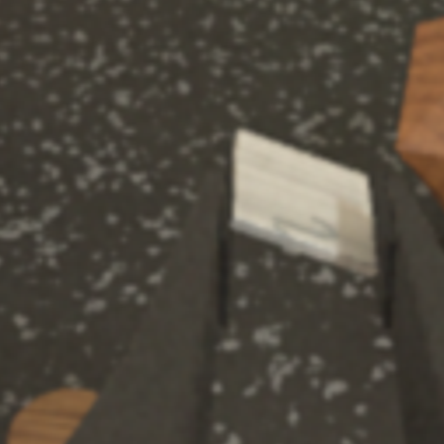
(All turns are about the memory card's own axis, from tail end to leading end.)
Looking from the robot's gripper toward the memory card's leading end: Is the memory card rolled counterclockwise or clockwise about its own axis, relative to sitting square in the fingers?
clockwise

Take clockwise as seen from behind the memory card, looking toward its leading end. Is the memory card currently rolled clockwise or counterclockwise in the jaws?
clockwise

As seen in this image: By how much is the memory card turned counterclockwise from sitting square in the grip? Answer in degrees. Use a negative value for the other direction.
-21

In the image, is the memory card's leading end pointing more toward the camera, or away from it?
away
